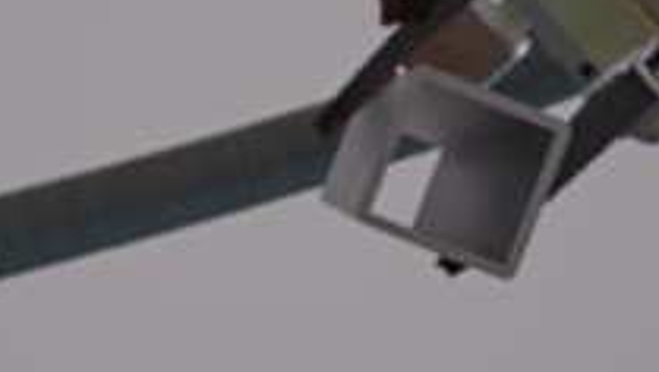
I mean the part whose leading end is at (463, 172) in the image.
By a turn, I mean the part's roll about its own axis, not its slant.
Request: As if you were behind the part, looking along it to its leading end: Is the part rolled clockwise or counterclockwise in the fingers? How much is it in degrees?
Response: clockwise, 26.5 degrees

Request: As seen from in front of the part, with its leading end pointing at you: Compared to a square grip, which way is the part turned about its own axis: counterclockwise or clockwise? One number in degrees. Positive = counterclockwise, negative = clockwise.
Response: 26.5

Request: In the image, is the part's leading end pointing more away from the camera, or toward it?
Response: toward

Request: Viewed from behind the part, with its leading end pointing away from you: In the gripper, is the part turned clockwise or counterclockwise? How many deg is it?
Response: clockwise, 26.5 degrees

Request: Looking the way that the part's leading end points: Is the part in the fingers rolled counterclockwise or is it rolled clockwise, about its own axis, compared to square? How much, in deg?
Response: clockwise, 26.5 degrees
